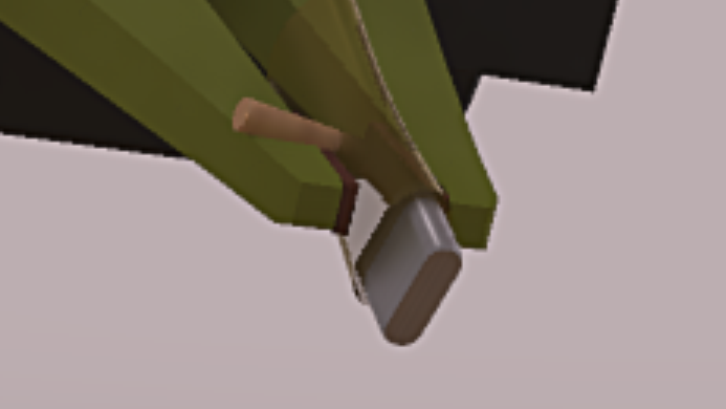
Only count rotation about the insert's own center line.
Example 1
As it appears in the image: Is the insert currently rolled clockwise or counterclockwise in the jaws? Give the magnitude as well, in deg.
clockwise, 11.9 deg
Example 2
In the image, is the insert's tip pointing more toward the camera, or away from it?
toward
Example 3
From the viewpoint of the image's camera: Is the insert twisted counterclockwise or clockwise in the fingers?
clockwise
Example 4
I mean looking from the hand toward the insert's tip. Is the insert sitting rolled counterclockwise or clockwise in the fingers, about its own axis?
counterclockwise
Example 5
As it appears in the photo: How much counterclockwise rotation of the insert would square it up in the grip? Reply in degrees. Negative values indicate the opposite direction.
11.9
